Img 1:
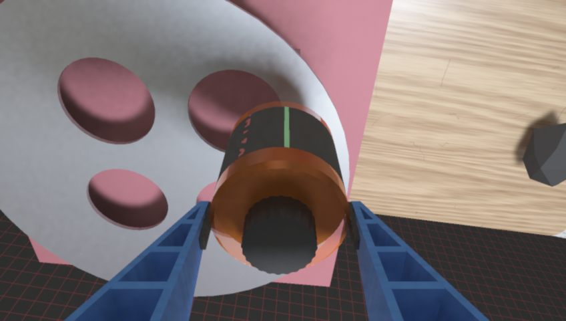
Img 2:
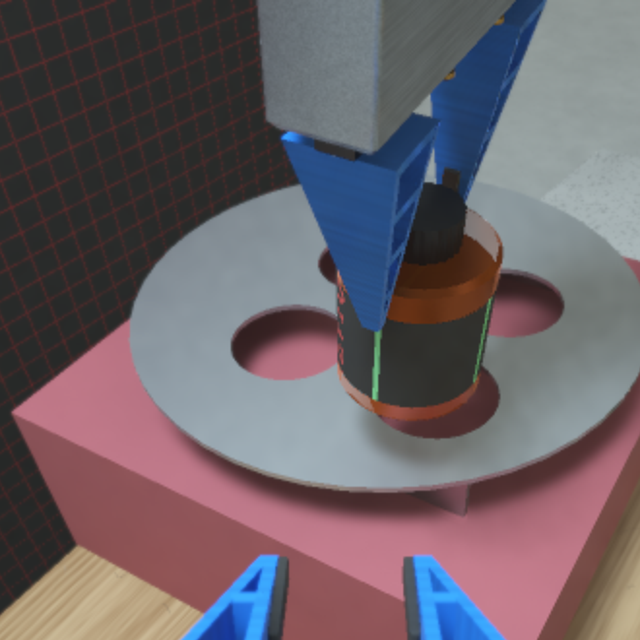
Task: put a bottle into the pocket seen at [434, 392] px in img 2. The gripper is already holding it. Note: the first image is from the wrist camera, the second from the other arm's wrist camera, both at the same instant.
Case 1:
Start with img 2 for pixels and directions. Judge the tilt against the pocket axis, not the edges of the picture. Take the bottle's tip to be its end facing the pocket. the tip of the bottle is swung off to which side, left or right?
left
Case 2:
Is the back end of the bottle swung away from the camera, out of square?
No
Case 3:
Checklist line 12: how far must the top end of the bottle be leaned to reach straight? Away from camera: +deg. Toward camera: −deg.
4°
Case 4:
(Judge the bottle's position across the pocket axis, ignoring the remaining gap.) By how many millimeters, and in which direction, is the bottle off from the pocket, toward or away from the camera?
25.9 mm toward the camera
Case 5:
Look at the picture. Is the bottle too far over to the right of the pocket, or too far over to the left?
left
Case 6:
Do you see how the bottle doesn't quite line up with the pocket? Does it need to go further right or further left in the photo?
It needs to go further right.
